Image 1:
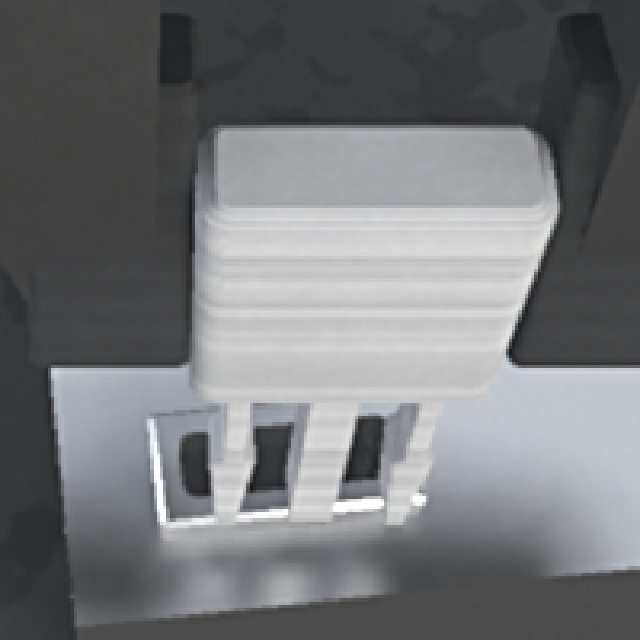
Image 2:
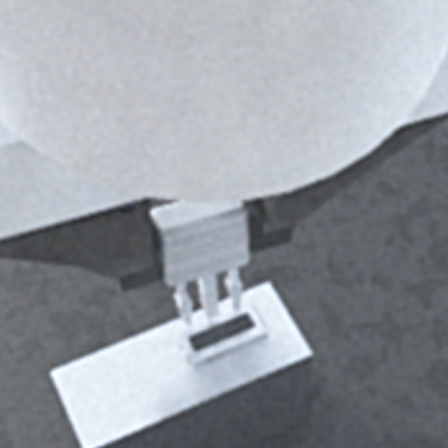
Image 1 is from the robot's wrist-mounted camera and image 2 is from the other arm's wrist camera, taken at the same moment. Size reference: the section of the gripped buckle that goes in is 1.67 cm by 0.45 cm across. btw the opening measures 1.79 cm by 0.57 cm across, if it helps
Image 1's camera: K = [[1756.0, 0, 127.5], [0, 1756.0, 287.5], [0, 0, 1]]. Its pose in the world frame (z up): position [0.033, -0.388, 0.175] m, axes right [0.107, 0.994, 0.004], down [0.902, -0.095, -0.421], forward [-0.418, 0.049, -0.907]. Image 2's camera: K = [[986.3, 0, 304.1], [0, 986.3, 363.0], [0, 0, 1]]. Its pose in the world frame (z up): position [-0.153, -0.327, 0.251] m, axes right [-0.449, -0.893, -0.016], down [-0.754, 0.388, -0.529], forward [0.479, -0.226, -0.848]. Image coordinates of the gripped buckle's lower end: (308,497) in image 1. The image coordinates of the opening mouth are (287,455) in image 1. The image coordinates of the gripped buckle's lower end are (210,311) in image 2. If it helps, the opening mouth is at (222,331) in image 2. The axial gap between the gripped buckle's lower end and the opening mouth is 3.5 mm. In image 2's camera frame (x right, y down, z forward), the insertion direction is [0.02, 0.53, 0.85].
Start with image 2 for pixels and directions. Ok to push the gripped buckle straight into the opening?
No. Tilt the gripped buckle's top 6 deg away from the camera, pivoting on its bottom. Roll it 6 deg counterclockwise, as seen from its top. Move the gripped buckle 0.002 m right and 0.004 m towards the camera. Then guide it straight in.
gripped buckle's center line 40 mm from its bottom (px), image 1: (366,224)
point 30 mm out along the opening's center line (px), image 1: (325,307)
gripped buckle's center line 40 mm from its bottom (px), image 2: (200,223)
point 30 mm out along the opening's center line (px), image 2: (210,260)
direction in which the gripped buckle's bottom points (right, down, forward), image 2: [-0.03, 0.44, 0.90]
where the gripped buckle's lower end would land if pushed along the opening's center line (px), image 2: (212,319)
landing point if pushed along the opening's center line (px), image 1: (304,510)
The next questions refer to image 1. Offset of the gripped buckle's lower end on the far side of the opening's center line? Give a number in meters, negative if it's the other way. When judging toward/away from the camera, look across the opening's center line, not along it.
-0.004
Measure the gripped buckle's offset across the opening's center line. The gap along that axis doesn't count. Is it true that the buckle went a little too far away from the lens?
No
